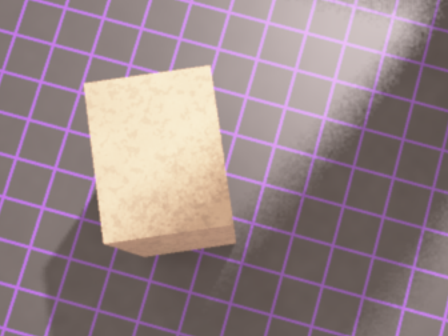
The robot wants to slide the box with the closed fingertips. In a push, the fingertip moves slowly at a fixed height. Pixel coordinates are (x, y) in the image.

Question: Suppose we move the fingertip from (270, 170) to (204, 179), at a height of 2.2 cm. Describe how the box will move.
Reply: It slides along with almost no turn.

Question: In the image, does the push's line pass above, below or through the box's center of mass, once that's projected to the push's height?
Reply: Through it

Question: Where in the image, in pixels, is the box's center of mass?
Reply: (172, 176)

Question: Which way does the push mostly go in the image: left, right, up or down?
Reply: left
